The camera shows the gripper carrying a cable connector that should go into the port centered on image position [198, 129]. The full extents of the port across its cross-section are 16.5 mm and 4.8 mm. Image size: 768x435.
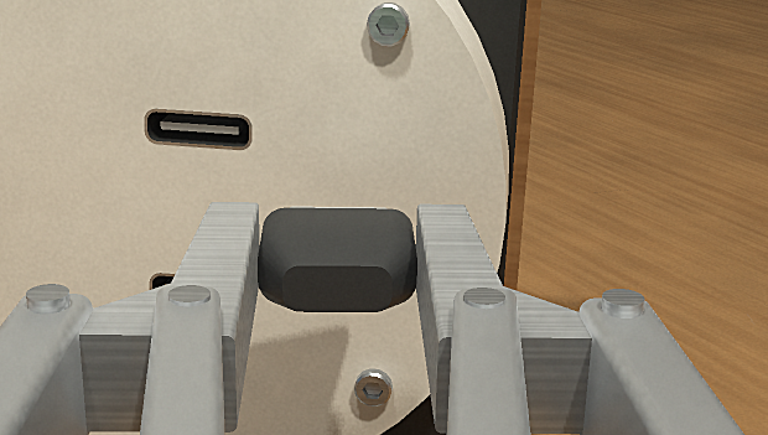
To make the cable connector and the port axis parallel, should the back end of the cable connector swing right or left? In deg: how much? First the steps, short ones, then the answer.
Leading end at (338, 219)
20 mm back along its center line: (337, 271)
If it were straight, that would be at (315, 267)
The difference has a component of 21.7 px right
At about 7.3 px/mm, that's 21.7 / 7.3 = 3.0 mm
Its back end leans asin(3.0 / 20) = 9° that way, so its leading end points left
So: Left, 9 degrees
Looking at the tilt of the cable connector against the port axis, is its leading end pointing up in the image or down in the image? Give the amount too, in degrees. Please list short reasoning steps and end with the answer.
Leading end at (338, 219)
20 mm back along its center line: (337, 271)
If it were straight, that would be at (315, 267)
The difference has a component of 3.5 px down in the image
At about 6.88 px/mm, that's 3.5 / 6.88 = 0.5 mm
Its back end leans asin(0.5 / 20) = 1° that way, so its leading end points up in the image
So: Up, 1 degree
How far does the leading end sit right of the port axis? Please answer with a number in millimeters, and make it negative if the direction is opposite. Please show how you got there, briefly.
Leading end at (338, 219), port at (198, 129)
Gap along the axis ≈ 12.6 mm
Pushed straight in, it lands at (350, 193)
Its miss has a component of 150.4 px right
Scale that way ≈ 6.18 px/mm
Offset = 150.4 / 6.18 = 24.3 mm
So: 24.3
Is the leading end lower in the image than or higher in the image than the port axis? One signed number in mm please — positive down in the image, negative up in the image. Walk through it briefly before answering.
Leading end at (338, 219), port at (198, 129)
Gap along the axis ≈ 12.6 mm
Pushed straight in, it lands at (350, 193)
Its miss has a component of 58.5 px down in the image
Scale that way ≈ 6.06 px/mm
Offset = 58.5 / 6.06 = 9.7 mm
So: 9.7
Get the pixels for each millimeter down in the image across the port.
6.1
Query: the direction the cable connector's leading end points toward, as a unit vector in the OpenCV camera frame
[-0.02, -0.39, 0.92]
